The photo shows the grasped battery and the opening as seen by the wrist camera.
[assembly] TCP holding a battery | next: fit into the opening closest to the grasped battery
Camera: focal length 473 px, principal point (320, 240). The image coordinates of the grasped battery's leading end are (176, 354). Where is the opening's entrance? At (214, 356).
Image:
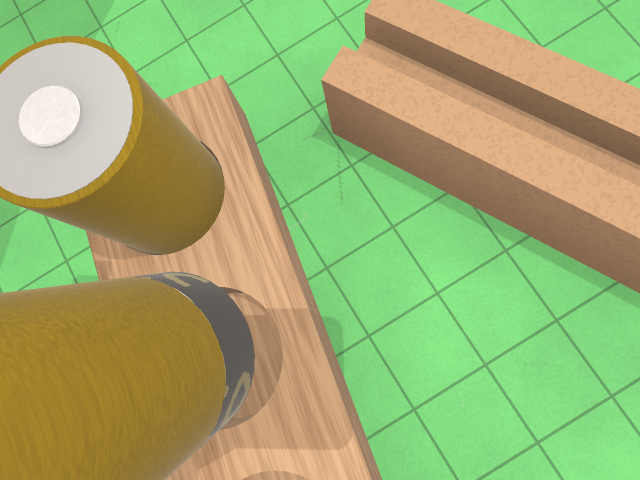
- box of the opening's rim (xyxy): [148, 286, 282, 430]
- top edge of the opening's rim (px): (210, 287)
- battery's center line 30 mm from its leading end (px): (64, 407)
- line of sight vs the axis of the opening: 19°
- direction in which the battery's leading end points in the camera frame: [0.21, 0.00, 0.98]
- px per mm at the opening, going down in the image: 4.2
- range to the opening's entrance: 12.3 cm

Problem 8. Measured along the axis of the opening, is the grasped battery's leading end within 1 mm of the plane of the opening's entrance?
no
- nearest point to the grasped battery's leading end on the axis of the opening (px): (174, 361)
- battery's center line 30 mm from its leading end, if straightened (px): (86, 363)
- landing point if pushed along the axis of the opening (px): (215, 351)

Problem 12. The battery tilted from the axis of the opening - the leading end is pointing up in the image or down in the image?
up

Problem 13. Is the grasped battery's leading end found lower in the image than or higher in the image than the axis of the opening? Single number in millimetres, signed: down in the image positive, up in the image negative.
-1.2

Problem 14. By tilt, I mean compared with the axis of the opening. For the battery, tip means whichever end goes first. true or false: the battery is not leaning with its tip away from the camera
true

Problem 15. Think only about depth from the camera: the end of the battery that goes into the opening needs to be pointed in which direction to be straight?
Away from the camera
